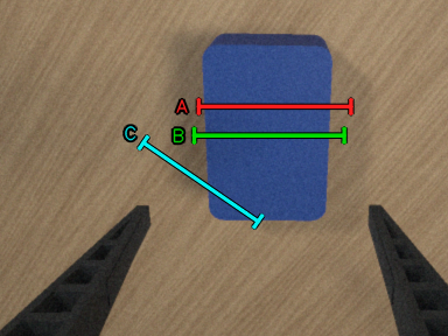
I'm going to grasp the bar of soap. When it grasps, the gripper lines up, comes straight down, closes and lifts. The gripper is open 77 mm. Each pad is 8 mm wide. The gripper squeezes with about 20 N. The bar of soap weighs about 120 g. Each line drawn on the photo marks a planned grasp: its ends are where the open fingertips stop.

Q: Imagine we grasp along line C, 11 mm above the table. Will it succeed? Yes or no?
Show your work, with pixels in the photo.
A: Open fingertips: (143, 142) and (258, 221)
Way in: clear.
The fingers overlap it by 17 mm from their tips.
They only catch its edge, so the first finger pushes it aside.
Answer: No
